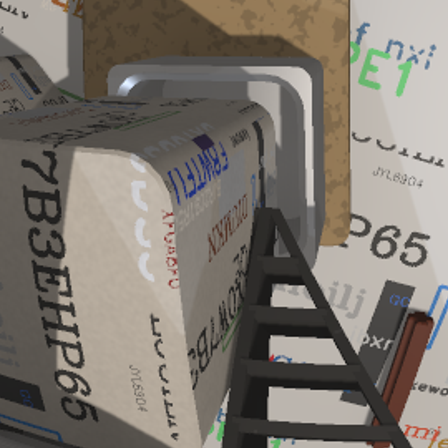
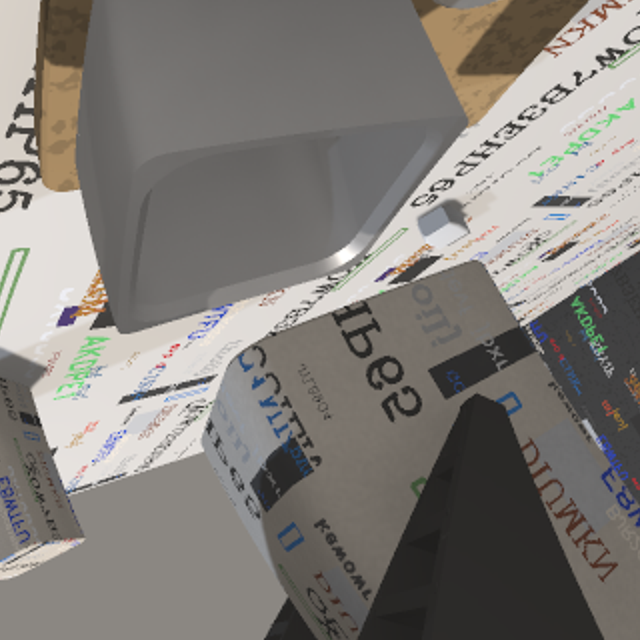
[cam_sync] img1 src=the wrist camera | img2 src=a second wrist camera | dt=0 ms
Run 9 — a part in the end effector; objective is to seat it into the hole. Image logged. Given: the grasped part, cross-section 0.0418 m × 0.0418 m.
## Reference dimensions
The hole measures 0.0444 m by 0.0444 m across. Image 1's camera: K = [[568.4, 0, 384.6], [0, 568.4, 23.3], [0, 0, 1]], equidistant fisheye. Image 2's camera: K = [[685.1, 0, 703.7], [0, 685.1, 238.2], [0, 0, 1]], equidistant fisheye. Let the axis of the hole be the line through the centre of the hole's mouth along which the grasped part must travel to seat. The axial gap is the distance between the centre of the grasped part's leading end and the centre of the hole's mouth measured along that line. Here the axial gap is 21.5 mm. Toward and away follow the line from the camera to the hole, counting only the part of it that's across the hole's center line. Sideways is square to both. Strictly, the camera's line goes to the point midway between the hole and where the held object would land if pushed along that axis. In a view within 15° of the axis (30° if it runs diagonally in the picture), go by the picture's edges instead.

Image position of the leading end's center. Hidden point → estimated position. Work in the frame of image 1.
[179, 197]

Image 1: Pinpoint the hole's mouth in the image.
[207, 172]

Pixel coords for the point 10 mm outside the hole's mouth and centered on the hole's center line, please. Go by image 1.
[195, 183]

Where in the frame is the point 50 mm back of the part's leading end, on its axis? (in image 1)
[53, 290]

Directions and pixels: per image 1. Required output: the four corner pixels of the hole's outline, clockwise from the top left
[120, 79], [295, 82], [300, 259], [133, 248]

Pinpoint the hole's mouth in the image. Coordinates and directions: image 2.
[275, 230]

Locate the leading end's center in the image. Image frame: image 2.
[331, 356]

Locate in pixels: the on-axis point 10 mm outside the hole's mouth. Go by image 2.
[298, 287]

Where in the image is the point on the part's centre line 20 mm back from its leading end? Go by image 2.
[400, 475]

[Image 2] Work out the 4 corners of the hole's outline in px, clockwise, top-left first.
[161, 172], [447, 130], [346, 264], [136, 323]

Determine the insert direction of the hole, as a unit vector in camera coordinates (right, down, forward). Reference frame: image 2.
[-0.51, -0.85, 0.10]

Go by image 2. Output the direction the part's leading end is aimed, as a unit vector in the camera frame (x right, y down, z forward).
[-0.55, -0.83, 0.08]

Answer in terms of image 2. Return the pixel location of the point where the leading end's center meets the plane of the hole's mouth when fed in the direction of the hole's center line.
[277, 230]

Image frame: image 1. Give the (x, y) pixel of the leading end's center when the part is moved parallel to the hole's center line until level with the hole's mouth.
[207, 170]

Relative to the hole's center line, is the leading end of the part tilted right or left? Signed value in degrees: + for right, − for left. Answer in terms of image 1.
1.5

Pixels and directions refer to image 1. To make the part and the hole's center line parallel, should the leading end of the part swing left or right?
Left

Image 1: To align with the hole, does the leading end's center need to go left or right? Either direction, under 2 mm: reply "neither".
neither

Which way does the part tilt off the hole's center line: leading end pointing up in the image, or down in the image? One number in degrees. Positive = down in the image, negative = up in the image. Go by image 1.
2.6

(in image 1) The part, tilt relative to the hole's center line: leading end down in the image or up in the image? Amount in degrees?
Down, 2.6°
